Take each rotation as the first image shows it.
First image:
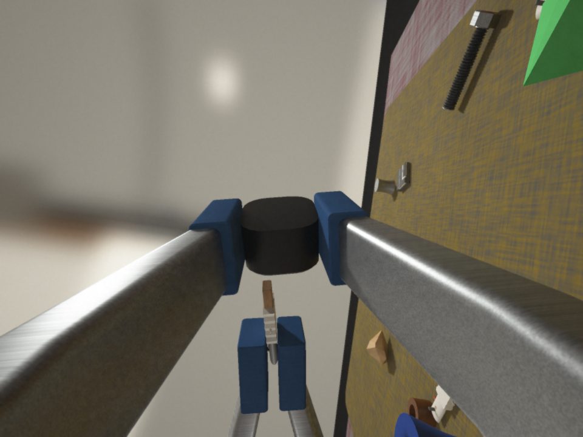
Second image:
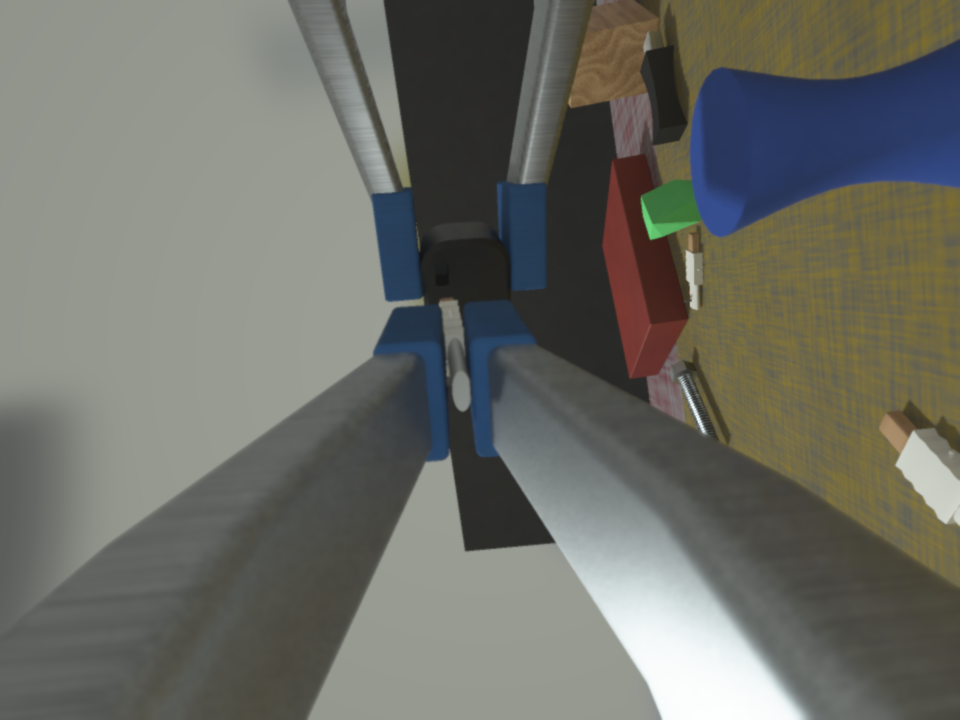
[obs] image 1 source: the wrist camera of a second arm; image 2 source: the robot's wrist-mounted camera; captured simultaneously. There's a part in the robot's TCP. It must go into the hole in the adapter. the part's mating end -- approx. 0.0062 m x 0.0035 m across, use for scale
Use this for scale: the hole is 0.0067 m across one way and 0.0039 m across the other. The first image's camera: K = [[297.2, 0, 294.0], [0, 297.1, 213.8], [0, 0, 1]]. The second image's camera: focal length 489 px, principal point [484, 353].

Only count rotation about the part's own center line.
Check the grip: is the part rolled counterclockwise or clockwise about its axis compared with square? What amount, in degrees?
0°
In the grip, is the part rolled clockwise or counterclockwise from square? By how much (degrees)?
0°
